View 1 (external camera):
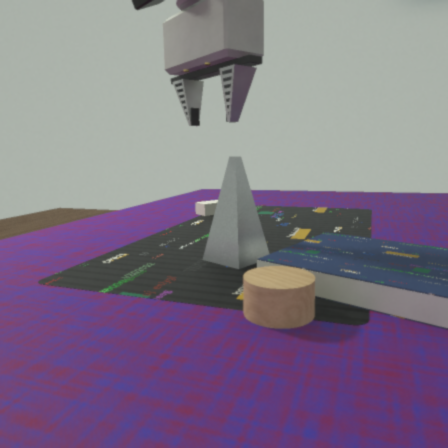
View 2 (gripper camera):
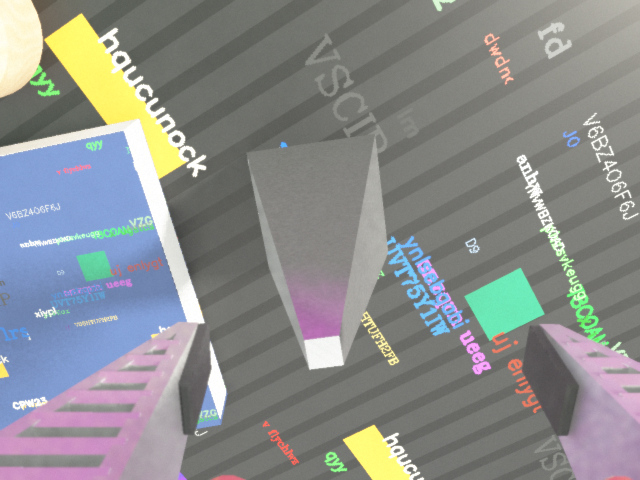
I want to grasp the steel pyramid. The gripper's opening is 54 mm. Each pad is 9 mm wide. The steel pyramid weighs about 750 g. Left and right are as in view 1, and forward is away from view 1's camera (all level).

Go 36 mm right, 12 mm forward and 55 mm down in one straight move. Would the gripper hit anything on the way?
No
